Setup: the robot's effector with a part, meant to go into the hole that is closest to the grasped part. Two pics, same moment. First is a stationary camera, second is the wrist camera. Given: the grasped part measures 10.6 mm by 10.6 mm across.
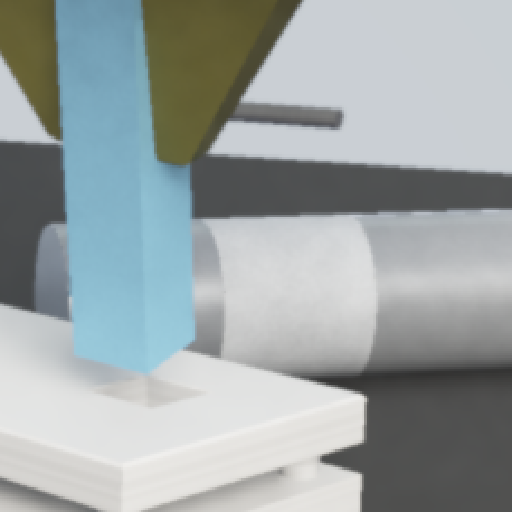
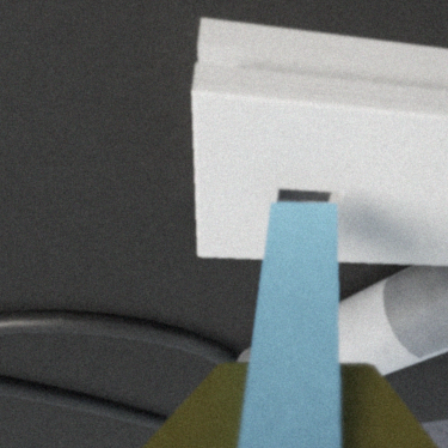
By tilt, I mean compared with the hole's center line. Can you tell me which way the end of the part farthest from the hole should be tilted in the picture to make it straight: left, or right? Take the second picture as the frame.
Right
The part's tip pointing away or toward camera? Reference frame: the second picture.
away
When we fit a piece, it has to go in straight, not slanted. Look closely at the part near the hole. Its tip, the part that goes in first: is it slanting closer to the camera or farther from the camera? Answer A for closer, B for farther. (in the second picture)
B
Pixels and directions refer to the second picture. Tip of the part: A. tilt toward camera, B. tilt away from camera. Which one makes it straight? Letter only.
A
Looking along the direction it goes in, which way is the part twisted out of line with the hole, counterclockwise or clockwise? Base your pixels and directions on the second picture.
It's twisted 10° counterclockwise out of line.
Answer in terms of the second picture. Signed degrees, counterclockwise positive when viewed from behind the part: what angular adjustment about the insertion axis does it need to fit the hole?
-10
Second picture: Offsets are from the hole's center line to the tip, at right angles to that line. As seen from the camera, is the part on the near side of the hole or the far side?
near
